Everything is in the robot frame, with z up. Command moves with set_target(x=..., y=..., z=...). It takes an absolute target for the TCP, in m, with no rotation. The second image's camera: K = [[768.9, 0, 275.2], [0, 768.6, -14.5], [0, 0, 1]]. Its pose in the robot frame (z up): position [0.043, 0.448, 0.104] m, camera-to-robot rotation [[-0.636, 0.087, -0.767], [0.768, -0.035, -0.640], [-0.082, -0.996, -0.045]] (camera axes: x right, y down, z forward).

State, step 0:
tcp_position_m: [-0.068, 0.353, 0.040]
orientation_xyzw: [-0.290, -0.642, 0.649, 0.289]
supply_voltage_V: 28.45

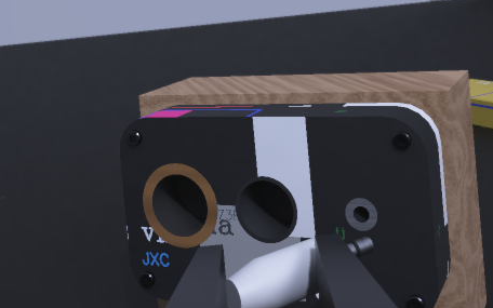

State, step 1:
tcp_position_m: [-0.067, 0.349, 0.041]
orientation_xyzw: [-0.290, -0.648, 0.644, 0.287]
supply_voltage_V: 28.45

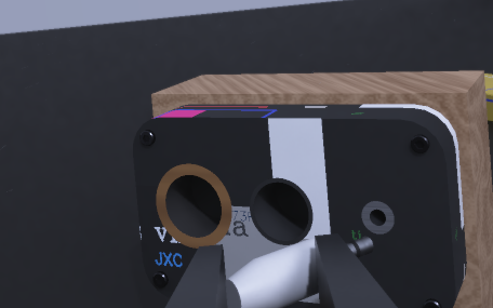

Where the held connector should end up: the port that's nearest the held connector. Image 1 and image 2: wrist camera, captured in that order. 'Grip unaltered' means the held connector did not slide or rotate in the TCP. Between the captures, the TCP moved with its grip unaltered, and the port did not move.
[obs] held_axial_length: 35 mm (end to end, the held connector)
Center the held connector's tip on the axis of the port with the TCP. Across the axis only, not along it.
set_target(x=-0.066, y=0.346, z=0.041)
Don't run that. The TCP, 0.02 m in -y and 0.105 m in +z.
set_target(x=-0.067, y=0.329, z=0.146)
